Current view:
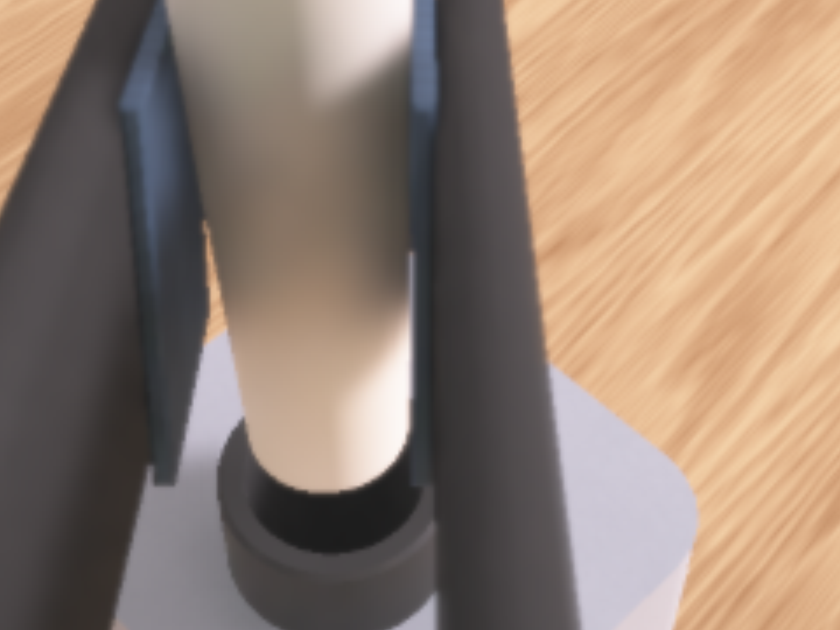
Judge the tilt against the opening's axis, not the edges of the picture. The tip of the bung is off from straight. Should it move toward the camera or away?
away
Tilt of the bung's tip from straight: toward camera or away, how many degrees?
Toward, 2°
